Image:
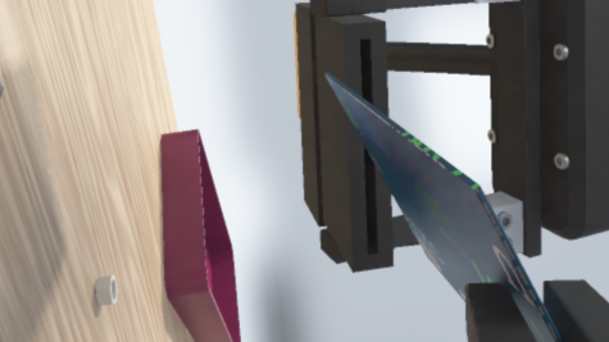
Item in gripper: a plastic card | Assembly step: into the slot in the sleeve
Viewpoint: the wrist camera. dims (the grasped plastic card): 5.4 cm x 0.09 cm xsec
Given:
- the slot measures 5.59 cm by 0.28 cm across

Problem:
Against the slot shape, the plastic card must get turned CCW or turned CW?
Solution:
CW
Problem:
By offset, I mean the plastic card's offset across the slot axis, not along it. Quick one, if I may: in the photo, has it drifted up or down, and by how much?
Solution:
Down, 2.5 mm
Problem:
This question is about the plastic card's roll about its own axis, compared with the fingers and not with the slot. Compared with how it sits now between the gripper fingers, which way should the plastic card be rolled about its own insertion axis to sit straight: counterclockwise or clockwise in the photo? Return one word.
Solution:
clockwise
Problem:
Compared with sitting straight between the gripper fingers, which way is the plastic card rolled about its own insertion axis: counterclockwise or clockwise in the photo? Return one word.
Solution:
counterclockwise
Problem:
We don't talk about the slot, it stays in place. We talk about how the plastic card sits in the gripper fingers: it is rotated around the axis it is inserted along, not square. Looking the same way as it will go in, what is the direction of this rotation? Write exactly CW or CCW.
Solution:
CCW
